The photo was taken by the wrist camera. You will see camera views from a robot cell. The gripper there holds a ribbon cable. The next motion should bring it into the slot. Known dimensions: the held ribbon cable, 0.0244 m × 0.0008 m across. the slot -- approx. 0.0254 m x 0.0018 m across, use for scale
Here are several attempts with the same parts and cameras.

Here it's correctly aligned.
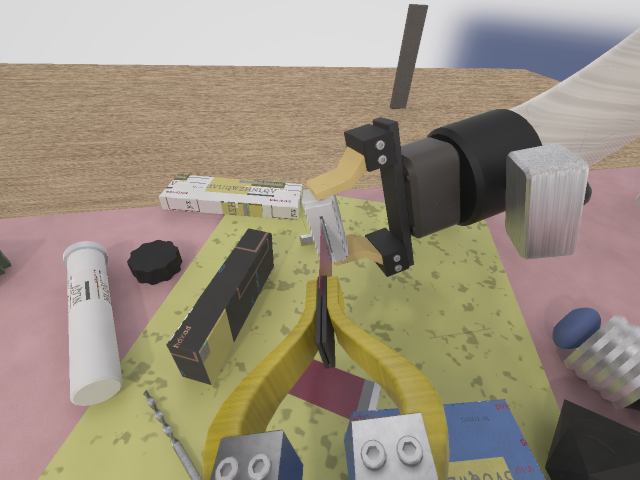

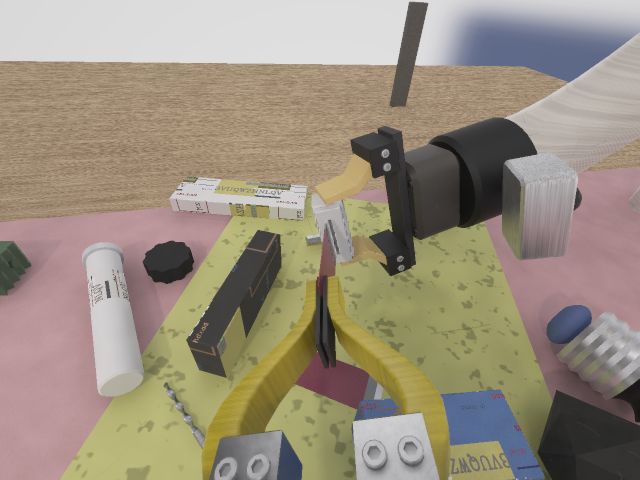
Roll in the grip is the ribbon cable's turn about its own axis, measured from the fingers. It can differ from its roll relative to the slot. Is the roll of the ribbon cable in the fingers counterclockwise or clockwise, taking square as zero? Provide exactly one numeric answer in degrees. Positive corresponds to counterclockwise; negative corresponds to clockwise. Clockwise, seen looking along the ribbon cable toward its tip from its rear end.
0
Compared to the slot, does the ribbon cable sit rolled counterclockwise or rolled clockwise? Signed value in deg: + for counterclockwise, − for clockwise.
0
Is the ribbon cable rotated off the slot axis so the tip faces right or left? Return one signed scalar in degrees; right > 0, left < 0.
3
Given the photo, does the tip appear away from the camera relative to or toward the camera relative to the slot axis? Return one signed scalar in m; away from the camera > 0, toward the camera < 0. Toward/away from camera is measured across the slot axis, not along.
-0.0067
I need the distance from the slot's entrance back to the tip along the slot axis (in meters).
0.0110 m

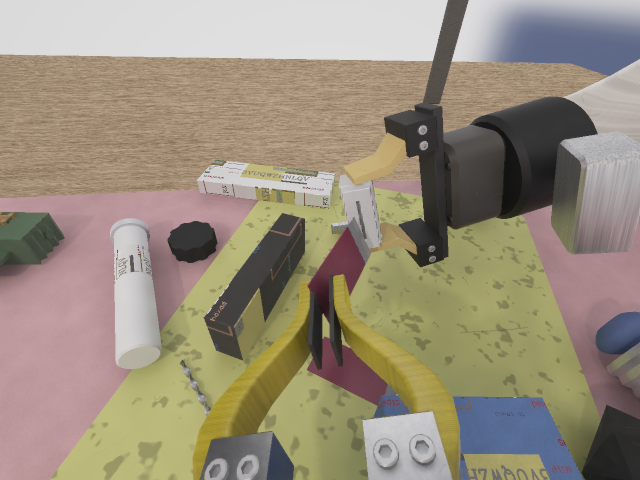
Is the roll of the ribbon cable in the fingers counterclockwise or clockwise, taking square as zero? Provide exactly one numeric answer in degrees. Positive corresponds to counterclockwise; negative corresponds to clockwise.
13
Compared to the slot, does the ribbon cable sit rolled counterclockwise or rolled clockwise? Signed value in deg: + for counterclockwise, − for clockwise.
13
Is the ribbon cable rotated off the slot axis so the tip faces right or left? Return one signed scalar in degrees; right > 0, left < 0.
18
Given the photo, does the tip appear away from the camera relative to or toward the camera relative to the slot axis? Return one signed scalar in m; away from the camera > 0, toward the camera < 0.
0.0036
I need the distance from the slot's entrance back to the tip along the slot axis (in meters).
0.0094 m

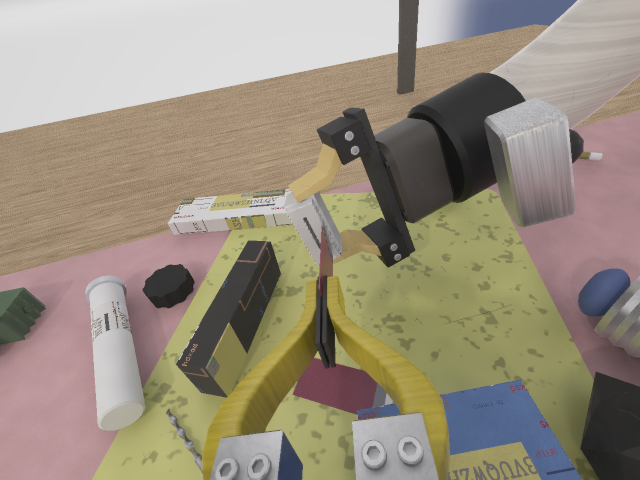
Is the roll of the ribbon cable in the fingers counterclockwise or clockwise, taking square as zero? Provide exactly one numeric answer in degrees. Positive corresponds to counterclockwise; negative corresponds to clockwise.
0
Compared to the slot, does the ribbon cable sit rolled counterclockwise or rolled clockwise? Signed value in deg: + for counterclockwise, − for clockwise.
-11
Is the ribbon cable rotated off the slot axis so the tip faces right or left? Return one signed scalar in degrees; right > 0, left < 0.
1
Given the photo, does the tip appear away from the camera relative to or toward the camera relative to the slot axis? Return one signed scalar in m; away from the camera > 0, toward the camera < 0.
-0.0010
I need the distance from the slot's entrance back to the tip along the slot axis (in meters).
0.0005 m

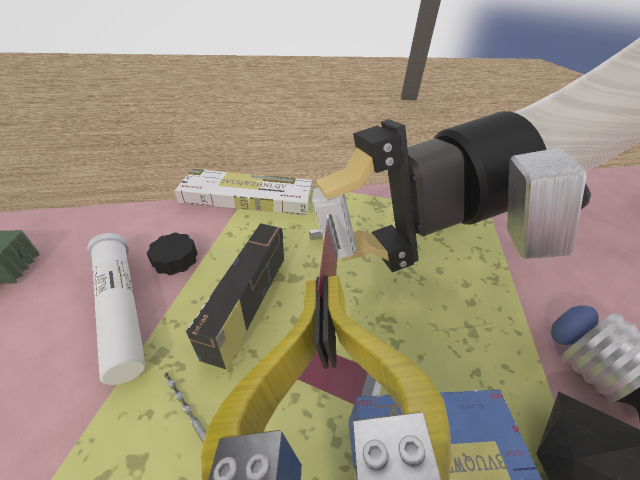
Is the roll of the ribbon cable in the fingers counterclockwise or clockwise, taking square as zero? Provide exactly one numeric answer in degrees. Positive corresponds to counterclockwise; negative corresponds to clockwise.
0
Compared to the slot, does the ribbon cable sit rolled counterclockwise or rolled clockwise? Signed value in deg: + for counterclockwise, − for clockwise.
0
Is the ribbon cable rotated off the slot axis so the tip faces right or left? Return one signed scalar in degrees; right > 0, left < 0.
3
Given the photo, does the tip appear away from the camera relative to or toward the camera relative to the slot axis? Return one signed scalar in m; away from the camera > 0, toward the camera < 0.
-0.0070
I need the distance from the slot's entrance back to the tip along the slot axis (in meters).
0.0111 m

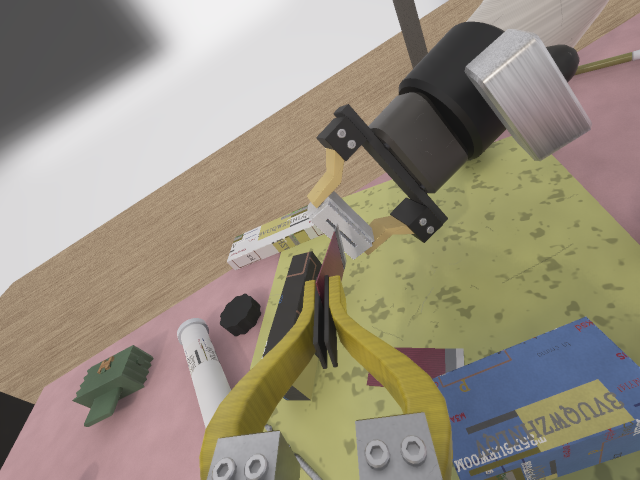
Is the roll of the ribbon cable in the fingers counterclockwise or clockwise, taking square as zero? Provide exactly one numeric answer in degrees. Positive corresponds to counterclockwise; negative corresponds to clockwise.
0
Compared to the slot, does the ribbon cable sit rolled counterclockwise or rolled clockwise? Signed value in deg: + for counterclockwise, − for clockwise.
-31
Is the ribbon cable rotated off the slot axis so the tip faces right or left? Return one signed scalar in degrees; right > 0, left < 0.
9
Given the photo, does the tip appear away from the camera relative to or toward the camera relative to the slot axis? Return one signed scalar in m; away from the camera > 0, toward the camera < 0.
-0.0003
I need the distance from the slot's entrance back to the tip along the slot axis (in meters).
0.0107 m

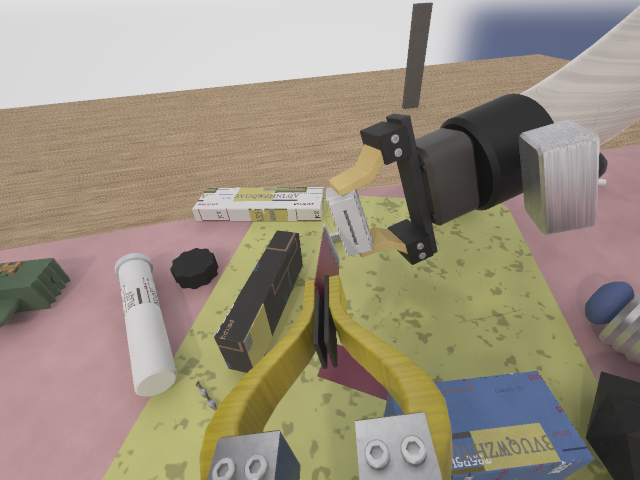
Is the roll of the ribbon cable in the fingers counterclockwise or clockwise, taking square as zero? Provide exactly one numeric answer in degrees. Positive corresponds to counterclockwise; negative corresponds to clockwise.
7
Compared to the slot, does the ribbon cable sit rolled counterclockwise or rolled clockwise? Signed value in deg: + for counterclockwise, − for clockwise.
1
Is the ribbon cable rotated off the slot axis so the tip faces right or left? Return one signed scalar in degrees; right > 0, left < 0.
2
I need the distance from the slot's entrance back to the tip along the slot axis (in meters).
0.0147 m

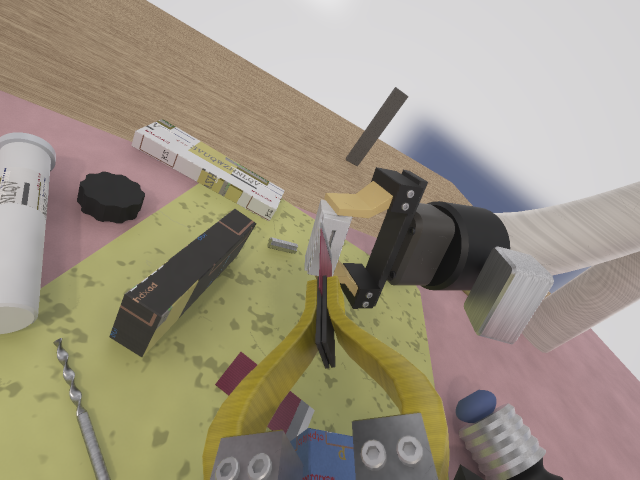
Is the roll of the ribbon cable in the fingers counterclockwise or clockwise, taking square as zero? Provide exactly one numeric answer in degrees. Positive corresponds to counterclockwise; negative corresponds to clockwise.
0
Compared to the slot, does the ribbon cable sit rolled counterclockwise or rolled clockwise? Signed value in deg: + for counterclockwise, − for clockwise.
29
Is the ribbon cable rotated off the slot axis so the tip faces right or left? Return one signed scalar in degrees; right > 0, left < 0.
3
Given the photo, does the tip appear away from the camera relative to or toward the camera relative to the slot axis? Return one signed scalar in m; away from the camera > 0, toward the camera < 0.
-0.0086
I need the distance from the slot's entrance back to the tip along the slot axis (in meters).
0.0010 m
